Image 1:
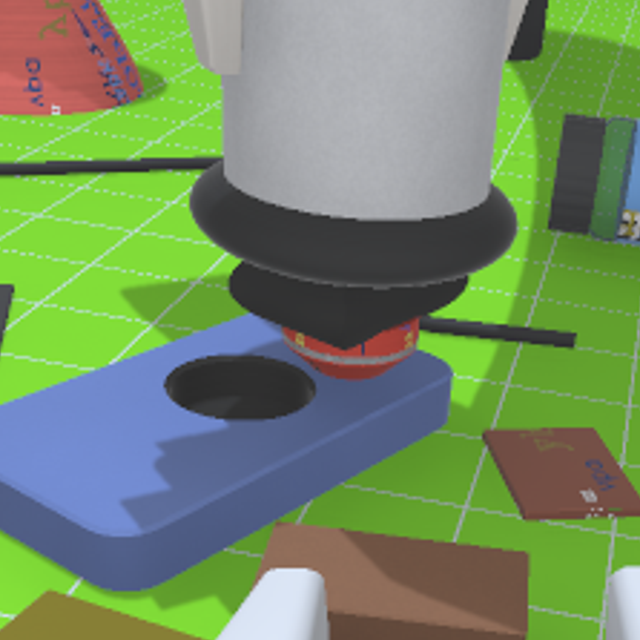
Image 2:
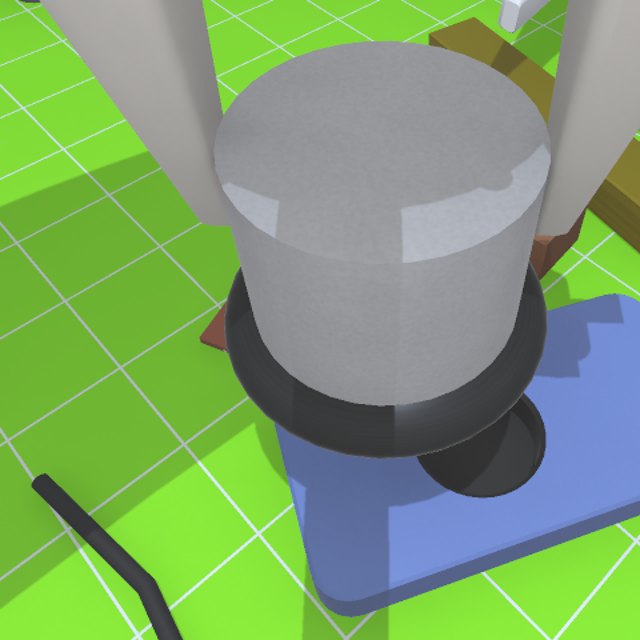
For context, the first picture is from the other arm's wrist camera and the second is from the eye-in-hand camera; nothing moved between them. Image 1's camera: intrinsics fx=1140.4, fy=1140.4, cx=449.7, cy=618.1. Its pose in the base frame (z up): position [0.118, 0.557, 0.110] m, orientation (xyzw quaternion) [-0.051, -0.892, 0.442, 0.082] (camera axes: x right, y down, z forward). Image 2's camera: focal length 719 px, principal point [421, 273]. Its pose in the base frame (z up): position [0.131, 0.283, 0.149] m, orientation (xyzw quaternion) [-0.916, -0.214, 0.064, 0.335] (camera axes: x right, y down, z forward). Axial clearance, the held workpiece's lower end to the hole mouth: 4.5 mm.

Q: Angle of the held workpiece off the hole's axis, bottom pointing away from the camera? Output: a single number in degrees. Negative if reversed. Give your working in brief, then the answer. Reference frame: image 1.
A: If it were straight, the held workpiece would be seen about 65° from end-on
It's seen about 66° from end-on
Its rear end leans 66 - 65 = 1° further from the camera, so its bottom points nearer to the camera
=> -1
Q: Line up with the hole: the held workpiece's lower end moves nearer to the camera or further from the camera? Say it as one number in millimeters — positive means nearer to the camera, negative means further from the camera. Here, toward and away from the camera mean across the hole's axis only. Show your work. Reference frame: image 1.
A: Image 1: bottom at [349, 363], hole at [241, 385]
Image 2: bottom at [388, 389], hole at [478, 432]
Let g be the gap along the axis, d the offset away from image 1's camera, and s the offset to the right in image 1
s ≈ 20.4 mm
In image 1 it looks 4.8 mm out along the axis: 0.9 g + 0.44 d - 0.02 s = 4.8
In image 2 it looks 5.0 mm out along the axis: 0.47 g - 0.84 d + 0.26 s = 5.0
Solving: g = 4.4 mm, d = 2.8 mm
=> +2.8
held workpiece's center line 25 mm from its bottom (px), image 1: [355, 233]
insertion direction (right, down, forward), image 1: [-0.10, 0.80, 0.60]
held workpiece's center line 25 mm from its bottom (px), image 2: [387, 320]
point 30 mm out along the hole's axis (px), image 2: [493, 353]
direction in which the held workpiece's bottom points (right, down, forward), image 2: [-0.03, 0.63, 0.77]
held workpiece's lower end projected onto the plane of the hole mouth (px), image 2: [388, 399]
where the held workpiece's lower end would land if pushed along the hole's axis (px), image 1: [348, 384]
